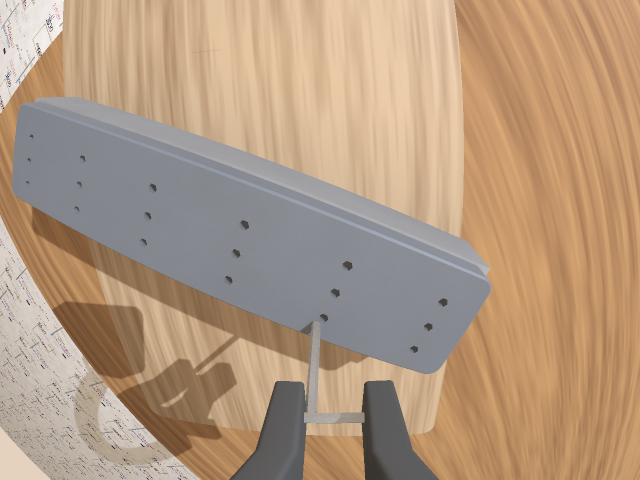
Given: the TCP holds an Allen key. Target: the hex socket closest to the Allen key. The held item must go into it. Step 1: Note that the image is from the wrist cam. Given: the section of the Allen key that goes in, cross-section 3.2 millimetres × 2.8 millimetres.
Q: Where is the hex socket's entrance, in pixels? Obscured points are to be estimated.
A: [323, 318]
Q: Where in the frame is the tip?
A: [316, 324]
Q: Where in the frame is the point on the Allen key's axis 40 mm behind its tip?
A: [310, 415]
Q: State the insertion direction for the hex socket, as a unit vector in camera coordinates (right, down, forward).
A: [0.10, -0.33, 0.94]
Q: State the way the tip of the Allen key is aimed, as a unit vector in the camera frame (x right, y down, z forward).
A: [0.03, -0.43, 0.90]
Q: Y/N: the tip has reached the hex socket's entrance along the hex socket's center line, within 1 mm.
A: yes
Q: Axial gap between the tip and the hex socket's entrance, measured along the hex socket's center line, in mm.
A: 0 mm
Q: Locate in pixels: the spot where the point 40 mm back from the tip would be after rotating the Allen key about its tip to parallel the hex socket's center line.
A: [299, 406]
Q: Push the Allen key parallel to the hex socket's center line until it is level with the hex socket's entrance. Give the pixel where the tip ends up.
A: [316, 323]
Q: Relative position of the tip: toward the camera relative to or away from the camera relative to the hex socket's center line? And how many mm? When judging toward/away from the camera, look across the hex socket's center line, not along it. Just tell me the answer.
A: away, 3 mm
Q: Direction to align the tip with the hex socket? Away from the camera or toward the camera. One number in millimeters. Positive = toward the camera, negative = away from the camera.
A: 3
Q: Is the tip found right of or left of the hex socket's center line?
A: left
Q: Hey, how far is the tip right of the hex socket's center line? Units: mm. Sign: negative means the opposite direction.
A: -2
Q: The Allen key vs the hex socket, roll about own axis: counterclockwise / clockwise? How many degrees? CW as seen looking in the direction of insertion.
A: Hard to tell from this view: probably between 4° clockwise and 27° counterclockwise. I'd look again from closer, or from another side.
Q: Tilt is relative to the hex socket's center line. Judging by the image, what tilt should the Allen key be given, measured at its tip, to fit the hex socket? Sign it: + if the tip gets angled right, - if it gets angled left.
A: 5°
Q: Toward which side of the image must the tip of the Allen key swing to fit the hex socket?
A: Right
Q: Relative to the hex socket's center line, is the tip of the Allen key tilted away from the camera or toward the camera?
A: toward
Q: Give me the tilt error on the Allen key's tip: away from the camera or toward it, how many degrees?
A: Toward the camera, 5°
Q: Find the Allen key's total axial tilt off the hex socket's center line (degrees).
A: 7°
